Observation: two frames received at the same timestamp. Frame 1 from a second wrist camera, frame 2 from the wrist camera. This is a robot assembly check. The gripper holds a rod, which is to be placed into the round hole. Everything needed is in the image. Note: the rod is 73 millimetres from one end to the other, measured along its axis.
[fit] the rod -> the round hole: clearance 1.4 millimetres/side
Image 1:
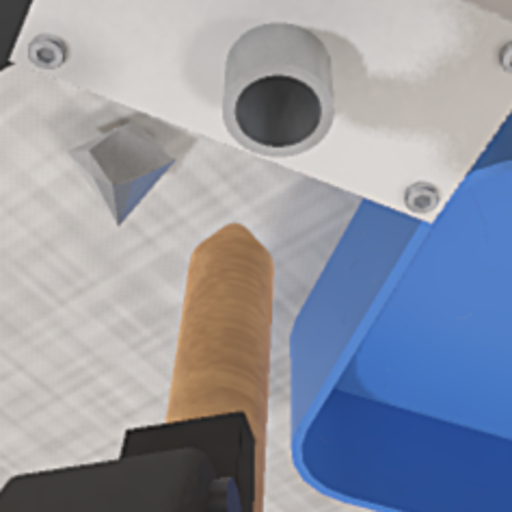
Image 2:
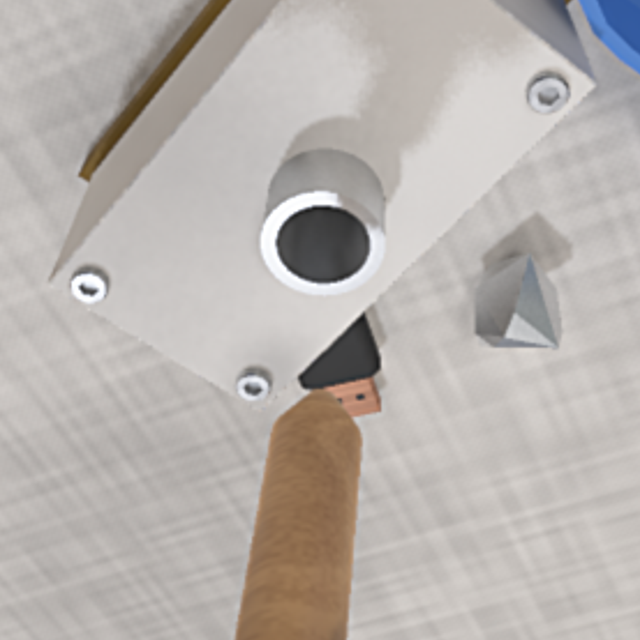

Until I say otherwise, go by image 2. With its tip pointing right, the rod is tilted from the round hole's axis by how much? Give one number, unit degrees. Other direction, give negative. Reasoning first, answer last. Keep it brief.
Tip at (321, 401)
30 mm back along its center line: (298, 582)
If it were straight, that would be at (311, 581)
The difference has a component of 13.3 px left
At about 8.94 px/mm, that's 13.3 / 8.94 = 1.5 mm
Its back end leans asin(1.5 / 30) = 3° that way, so its tip points right
Answer: 3
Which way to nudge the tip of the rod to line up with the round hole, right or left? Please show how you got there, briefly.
Tip at (321, 401), round hole at (322, 245)
Gap along the axis ≈ 28.3 mm
Pushed straight in, it lands at (327, 280)
Its miss has a component of 6.8 px right
Scale that way ≈ 6.5 px/mm
Offset = 6.8 / 6.5 = 1.0 mm
Answer: Left
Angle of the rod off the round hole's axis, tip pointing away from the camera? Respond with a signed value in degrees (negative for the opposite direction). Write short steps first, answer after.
If it were straight, the rod would be seen about 41° from end-on
It's seen about 42° from end-on
Its back end leans 42 - 41 = 1° away from the camera, so its tip points toward the camera
Answer: -1
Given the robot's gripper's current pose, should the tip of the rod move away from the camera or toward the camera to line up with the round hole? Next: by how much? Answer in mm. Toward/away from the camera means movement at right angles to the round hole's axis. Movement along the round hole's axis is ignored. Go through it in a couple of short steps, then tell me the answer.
Image 2: tip at (321, 401), round hole at (322, 245)
Image 1: tip at (234, 235), round hole at (278, 111)
Let g be the gap along the axis, d the offset away from image 2's camera, and s the offset to the right in image 2
s ≈ 1.1 mm
In image 2 it looks 21.0 mm out along the axis: 0.55 g + 0.83 d = 21.0
In image 1 it looks -6.2 mm across the axis (right is positive): -0.98 d + 0.19 s = -6.2
Solving: g = 28.3 mm, d = 6.5 mm
Answer: Toward, 6.5 mm
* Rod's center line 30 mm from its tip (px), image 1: (219, 392)
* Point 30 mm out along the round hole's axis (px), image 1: (277, 231)
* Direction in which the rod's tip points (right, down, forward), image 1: [0.03, -0.46, 0.89]
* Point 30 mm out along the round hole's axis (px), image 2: (315, 372)
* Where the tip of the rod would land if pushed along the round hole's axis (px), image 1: (241, 122)
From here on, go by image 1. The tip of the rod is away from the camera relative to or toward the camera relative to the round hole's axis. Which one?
Away
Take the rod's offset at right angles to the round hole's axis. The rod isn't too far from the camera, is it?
Yes, it is.
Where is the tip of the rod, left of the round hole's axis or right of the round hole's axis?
Left
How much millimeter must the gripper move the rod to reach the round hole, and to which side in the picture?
6.1 mm to the right
